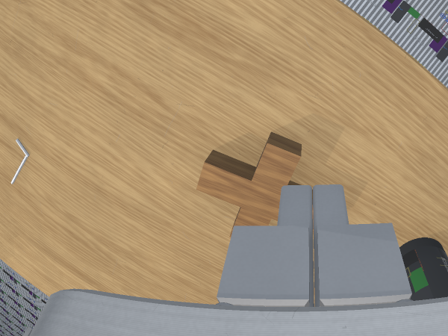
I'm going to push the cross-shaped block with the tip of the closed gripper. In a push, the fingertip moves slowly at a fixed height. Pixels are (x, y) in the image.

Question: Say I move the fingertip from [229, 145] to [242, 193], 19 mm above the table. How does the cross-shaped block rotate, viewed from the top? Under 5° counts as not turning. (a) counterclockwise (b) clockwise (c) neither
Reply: a
